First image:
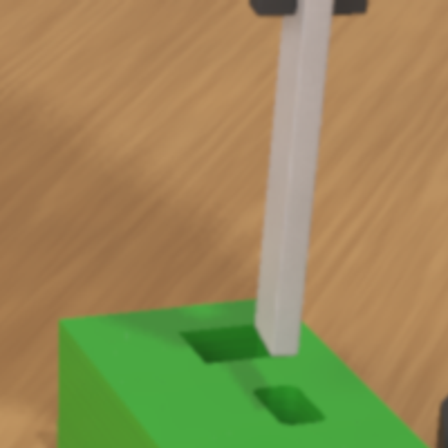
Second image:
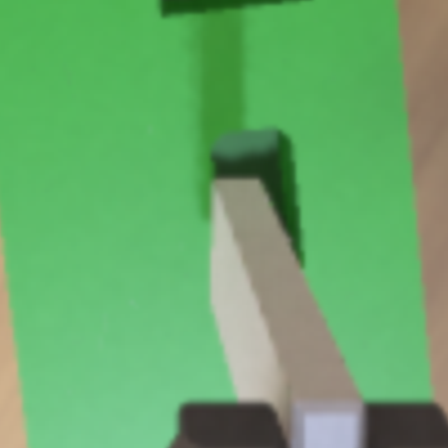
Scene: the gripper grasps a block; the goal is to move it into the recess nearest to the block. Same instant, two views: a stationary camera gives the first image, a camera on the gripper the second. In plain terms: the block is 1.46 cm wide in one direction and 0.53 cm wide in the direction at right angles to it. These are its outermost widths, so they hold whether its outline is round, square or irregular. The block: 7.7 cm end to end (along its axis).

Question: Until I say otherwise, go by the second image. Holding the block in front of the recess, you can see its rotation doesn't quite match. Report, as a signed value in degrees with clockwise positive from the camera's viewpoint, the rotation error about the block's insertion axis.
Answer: +7 degrees
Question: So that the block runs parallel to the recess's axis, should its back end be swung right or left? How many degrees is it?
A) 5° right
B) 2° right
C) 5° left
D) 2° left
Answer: D
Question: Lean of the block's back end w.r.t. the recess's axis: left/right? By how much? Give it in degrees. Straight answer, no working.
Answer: 2° right
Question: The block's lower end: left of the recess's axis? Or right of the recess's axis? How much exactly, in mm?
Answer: 3.6 mm left
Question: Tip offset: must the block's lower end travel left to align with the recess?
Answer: No
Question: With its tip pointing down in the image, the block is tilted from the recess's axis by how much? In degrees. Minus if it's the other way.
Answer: -3
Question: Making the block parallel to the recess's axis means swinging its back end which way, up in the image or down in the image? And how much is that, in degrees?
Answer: 3° up
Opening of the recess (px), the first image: (288, 404)
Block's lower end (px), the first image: (275, 342)
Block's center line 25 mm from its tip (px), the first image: (287, 222)
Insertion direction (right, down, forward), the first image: [0.01, 0.88, 0.47]
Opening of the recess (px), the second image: (258, 208)
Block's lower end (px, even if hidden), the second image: (234, 240)
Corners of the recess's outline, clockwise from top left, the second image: (208, 134), (291, 125), (306, 281), (225, 290)
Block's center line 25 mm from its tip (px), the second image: (256, 302)
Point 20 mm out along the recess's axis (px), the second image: (271, 242)
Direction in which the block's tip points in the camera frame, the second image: [0.00, -0.22, 0.98]
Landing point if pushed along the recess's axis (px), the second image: (227, 217)
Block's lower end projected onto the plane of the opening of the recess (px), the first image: (272, 408)
